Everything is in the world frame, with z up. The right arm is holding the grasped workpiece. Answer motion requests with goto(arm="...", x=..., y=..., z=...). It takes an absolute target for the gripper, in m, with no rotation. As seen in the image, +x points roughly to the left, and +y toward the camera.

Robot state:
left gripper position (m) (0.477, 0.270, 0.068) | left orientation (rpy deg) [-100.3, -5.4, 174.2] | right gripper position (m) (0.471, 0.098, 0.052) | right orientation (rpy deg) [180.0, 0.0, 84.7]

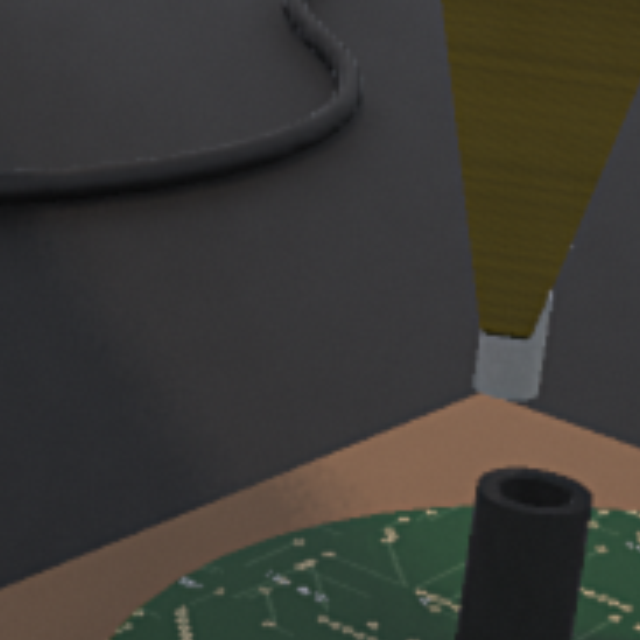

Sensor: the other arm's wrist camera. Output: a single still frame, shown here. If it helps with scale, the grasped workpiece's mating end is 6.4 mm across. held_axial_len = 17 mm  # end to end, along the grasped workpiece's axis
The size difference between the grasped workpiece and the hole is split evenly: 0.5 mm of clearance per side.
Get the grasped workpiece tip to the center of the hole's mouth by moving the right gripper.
goto(arm="right", x=0.467, y=0.097, z=0.041)
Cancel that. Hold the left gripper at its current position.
goto(arm="left", x=0.477, y=0.270, z=0.068)
